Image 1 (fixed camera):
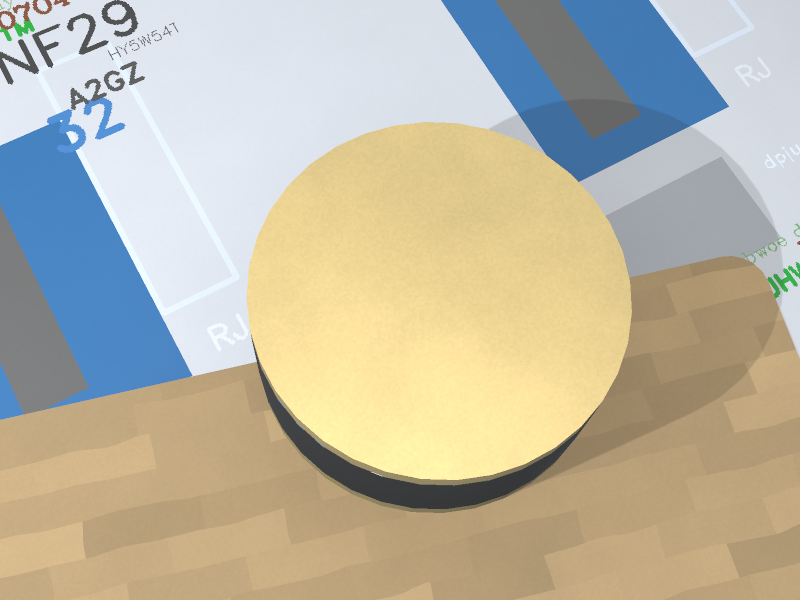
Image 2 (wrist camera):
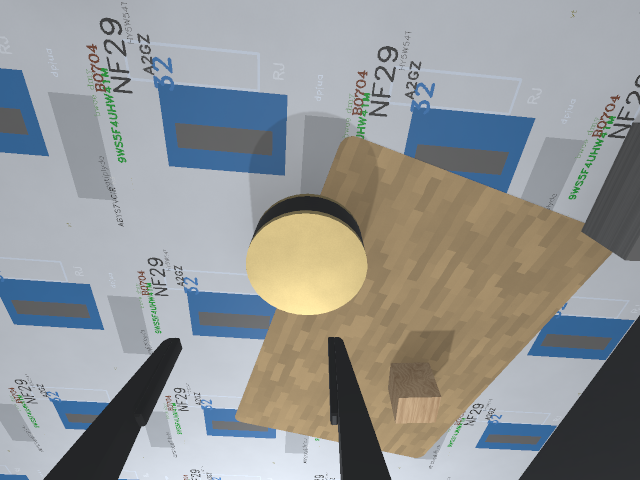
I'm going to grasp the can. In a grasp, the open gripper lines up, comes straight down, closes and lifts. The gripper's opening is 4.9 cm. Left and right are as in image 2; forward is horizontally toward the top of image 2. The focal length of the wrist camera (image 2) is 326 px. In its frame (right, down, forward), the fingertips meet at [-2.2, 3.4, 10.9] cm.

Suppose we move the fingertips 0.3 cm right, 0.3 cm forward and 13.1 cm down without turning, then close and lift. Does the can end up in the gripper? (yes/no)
no

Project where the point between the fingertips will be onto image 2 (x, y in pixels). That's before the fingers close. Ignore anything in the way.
[292, 193]

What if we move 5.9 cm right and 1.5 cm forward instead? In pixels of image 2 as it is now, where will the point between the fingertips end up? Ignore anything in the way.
[439, 306]

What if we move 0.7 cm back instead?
[256, 356]

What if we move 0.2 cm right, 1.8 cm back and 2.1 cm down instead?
[272, 334]

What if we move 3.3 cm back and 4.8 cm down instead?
[277, 317]

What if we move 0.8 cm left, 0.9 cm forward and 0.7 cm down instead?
[231, 307]

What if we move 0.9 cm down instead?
[259, 323]

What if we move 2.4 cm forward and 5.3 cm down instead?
[270, 211]

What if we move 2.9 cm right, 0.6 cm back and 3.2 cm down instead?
[337, 295]
